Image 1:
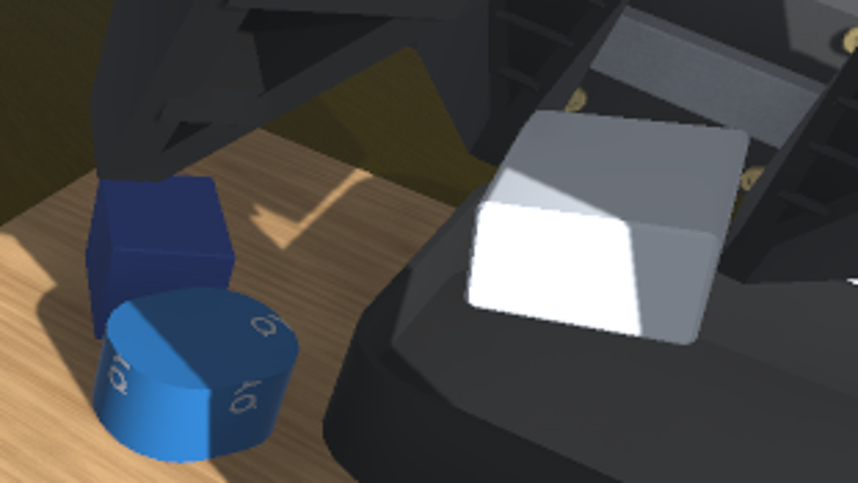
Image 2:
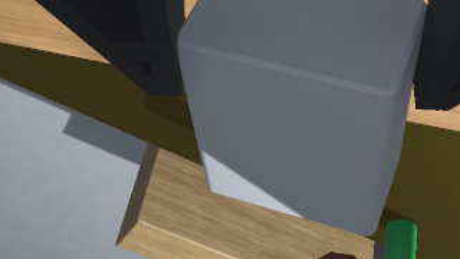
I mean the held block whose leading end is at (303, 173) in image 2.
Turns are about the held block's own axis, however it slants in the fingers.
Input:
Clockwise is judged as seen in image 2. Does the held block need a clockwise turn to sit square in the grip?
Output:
no
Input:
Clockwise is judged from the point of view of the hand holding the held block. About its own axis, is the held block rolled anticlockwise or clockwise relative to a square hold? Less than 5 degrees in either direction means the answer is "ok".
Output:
clockwise
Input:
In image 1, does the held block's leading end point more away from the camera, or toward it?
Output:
toward
